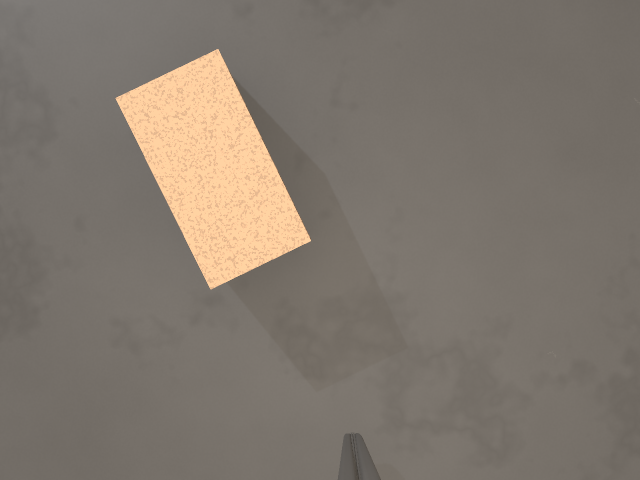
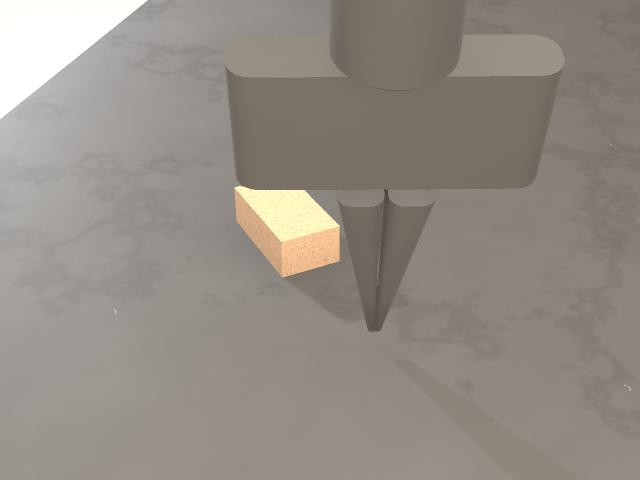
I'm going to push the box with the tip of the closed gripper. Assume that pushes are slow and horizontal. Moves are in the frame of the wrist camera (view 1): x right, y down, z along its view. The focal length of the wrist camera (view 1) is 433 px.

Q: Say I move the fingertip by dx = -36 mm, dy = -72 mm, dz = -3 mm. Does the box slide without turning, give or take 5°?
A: Yes
